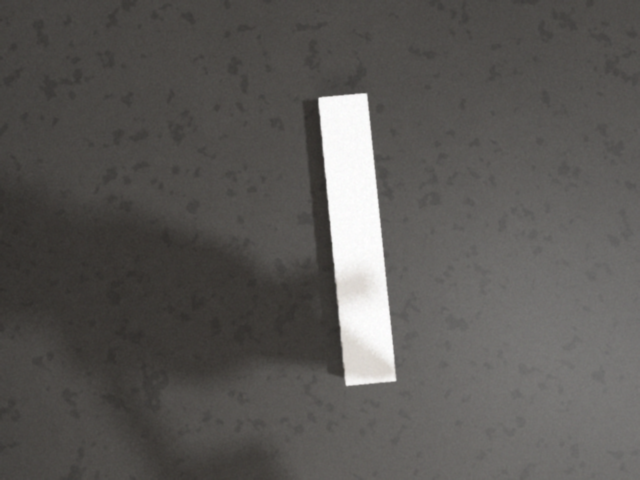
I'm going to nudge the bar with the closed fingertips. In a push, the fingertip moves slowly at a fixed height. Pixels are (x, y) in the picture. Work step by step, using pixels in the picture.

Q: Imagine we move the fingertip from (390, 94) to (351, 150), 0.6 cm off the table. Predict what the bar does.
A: Center of mass: (355, 237)
Looking along the push, its line passes 2.7 cm right of the center of mass.
Pushing on the right turns it counterclockwise.
Answer: It slides, and turns counterclockwise by about 10° (seen from above).
